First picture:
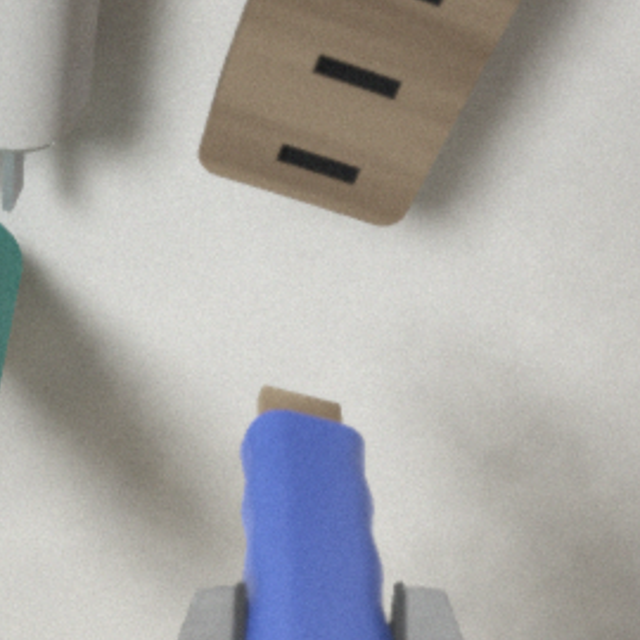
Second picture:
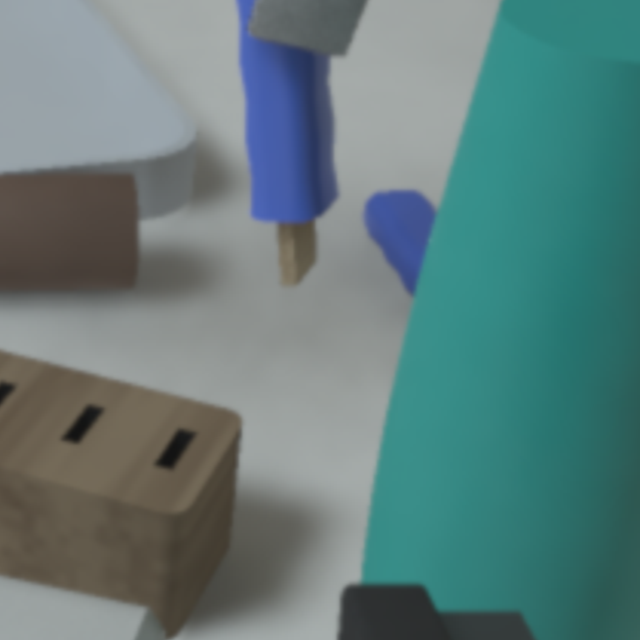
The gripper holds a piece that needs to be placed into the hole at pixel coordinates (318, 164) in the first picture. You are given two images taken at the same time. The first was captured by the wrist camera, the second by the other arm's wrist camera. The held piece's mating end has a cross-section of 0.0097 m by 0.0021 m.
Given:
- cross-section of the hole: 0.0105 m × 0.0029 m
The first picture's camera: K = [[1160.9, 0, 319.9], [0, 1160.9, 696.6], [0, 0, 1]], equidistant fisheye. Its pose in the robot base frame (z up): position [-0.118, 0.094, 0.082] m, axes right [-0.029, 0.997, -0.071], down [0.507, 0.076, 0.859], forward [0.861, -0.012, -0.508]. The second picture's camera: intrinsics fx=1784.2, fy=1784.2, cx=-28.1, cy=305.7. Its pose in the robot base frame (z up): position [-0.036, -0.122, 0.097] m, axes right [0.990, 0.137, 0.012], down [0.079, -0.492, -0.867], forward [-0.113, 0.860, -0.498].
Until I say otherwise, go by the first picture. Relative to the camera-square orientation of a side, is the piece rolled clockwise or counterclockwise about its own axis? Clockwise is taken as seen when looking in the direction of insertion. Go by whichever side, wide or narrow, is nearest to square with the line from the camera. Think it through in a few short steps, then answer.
Across its tip, its midline runs from [261, 391] to [335, 409]
Square to the camera, that would run from [259, 403] to [337, 397]
So it's rolled about 23° clockwise
Answer: Clockwise

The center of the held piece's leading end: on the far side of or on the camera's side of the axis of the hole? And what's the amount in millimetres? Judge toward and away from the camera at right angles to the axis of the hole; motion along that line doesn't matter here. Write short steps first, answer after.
The first picture: tip at [298, 400], hole at [318, 164]
The second picture: tip at [299, 273], hole at [175, 448]
Let g be the gap along the axis, d the offset away from the first picture's camera, and s the offset to the right in the first picture
s ≈ 1.3 mm
In the first picture it looks 27.8 mm out along the axis: 0.55 g + 0.84 d - 0.01 s = 27.8
In the second picture it looks 24.3 mm out along the axis: 0.83 g - 0.04 d + 0.56 s = 24.3
Solving: g = 29.1 mm, d = 14.1 mm
Answer: Far side, 14.1 mm

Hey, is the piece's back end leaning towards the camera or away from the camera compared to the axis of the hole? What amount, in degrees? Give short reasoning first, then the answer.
Tip at [298, 400]
30 mm back along its center line: [313, 578]
If it were straight, that would be at [274, 608]
The difference has a component of 29.1 px towards the camera
At about 5.8 px/mm, that's 29.1 / 5.8 = 5.0 mm
Its back end leans asin(5.0 / 30) = 10° that way, so its tip points away from the camera
Answer: Towards, 10°

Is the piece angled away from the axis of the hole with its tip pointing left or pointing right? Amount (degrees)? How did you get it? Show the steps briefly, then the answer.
Tip at [298, 400]
30 mm back along its center line: [313, 578]
If it were straight, that would be at [274, 608]
The difference has a component of 34.5 px right
At about 9.99 px/mm, that's 34.5 / 9.99 = 3.5 mm
Its back end leans asin(3.5 / 30) = 7° that way, so its tip points left
Answer: Left, 7°

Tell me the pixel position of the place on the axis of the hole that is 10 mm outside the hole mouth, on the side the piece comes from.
[312, 208]

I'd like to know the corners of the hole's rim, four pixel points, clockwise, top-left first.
[282, 142], [361, 168], [353, 185], [275, 160]

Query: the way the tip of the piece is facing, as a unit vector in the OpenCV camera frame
[-0.06, -0.77, 0.63]

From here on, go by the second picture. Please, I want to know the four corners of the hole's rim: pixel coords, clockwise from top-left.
[178, 427], [197, 432], [172, 470], [152, 465]

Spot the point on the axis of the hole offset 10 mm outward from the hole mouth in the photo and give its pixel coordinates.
[180, 388]

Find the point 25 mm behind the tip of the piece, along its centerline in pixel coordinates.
[287, 88]

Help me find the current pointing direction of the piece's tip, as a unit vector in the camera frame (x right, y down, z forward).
[0.13, 0.92, 0.36]

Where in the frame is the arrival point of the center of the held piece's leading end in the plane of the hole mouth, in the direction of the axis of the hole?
[278, 457]

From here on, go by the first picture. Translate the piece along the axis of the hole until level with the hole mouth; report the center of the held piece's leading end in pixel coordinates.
[316, 250]
